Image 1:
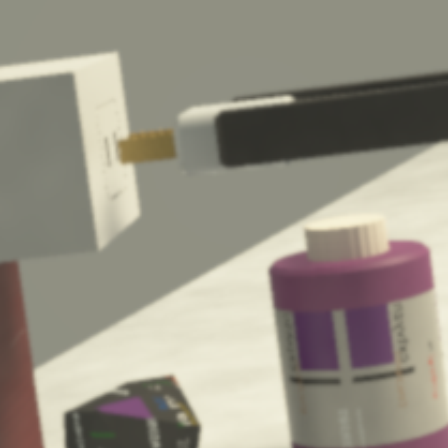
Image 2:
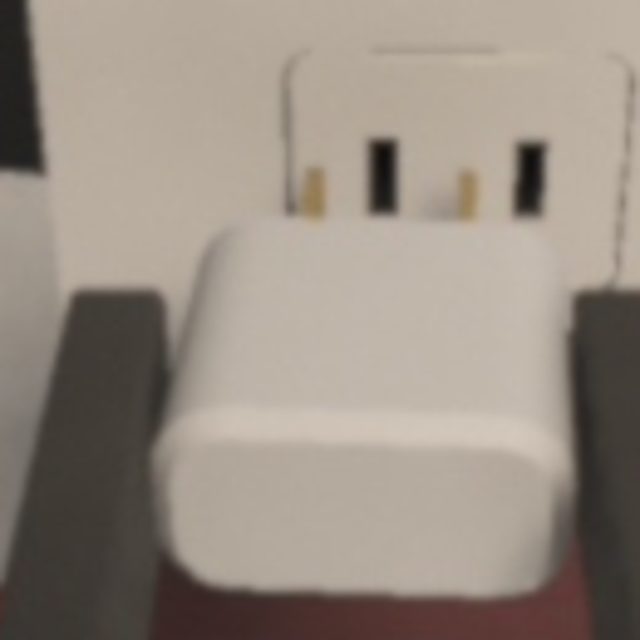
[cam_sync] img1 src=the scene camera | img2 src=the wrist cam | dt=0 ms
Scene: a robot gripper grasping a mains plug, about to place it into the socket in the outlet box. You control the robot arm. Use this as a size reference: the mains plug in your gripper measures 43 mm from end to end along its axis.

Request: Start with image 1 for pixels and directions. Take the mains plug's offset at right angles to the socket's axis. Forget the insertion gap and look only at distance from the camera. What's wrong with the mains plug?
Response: Too close to the camera.
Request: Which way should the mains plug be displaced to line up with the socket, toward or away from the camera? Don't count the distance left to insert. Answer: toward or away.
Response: away
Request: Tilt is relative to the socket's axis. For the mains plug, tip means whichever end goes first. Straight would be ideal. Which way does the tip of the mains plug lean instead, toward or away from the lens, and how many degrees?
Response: Away from the lens, 2.0°
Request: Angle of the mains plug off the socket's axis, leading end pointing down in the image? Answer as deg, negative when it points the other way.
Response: -0.2
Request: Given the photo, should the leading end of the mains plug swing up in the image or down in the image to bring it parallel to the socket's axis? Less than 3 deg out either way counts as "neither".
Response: neither
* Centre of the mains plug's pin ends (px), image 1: (124, 149)
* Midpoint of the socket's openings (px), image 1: (112, 149)
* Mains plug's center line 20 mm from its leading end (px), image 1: (202, 140)
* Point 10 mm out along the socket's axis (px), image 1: (150, 144)
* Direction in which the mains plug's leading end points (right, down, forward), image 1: [-0.98, 0.11, 0.16]
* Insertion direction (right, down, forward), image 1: [-0.98, 0.12, 0.13]
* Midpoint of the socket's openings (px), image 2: (455, 179)
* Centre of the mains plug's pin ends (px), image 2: (391, 199)
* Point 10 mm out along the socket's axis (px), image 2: (457, 237)
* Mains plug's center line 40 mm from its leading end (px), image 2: (363, 487)
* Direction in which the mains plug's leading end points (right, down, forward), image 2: [0.05, -0.57, 0.82]
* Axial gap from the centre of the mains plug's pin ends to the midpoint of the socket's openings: 4.1 mm
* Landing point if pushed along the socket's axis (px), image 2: (392, 176)
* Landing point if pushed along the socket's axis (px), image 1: (108, 151)
